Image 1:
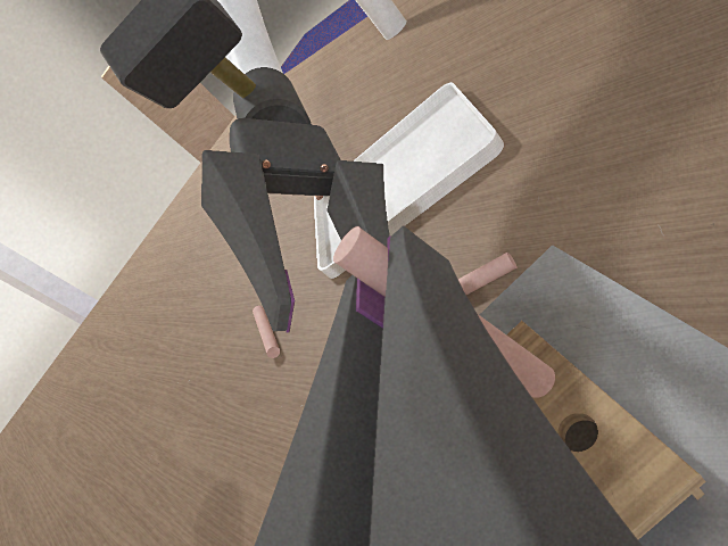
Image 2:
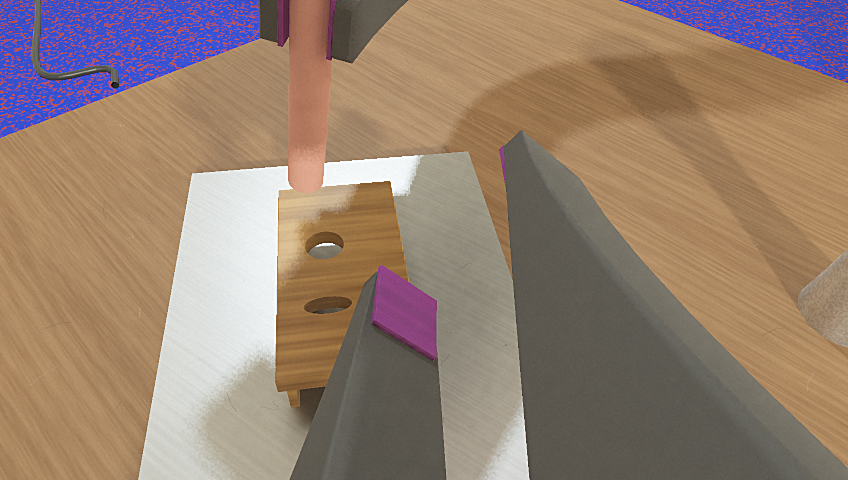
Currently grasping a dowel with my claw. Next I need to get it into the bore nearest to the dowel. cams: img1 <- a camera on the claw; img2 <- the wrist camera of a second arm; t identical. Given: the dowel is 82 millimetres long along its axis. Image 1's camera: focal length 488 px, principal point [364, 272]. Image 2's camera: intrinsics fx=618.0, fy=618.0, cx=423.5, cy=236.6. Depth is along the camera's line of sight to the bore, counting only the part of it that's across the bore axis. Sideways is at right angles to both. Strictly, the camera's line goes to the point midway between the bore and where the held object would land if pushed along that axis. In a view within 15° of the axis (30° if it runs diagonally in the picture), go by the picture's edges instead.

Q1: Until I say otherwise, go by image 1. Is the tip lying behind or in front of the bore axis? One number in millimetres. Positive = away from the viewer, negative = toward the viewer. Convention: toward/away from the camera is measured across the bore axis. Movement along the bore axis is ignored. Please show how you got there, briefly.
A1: Image 1: tip at [539, 381], bore at [577, 432]
Image 2: tip at [305, 179], bore at [324, 245]
Let g be the gap along the axis, d the offset away from image 1's camera, and s the offset to the right in image 1
s ≈ 3.2 mm
In image 1 it looks 18.4 mm out along the axis: 0.51 g + 0.86 d - 0.01 s = 18.4
In image 2 it looks 22.5 mm out along the axis: 0.71 g - 0.7 d + 0.03 s = 22.5
Solving: g = 33.2 mm, d = 1.7 mm
Final answer: 1.7

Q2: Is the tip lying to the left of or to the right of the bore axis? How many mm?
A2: right, 3.2 mm

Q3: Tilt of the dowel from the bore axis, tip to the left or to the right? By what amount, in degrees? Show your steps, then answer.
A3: Tip at [539, 381]
50 mm back along its center line: [431, 304]
If it were straight, that would be at [458, 298]
The difference has a component of 23.8 px to the left
At about 3.49 px/mm, that's 23.8 / 3.49 = 6.8 mm
Its back end leans asin(6.8 / 50) = 8° that way, so its tip points to the right
Final answer: right, 8°

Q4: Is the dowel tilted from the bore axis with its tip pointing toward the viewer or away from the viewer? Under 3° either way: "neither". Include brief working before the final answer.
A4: If it were straight, the dowel would be seen about 37° from end-on
It's seen about 46° from end-on
Its back end leans 46 - 37 = 9° away from the viewer, so its tip points toward the viewer
Final answer: toward

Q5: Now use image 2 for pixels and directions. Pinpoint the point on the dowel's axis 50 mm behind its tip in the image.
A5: [310, 55]

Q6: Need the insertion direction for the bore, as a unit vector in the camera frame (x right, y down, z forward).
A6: [-0.02, 0.71, 0.70]

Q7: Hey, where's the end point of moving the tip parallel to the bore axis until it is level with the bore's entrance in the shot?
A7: [316, 249]

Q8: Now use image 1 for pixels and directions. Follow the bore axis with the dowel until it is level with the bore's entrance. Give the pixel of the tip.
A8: [580, 422]
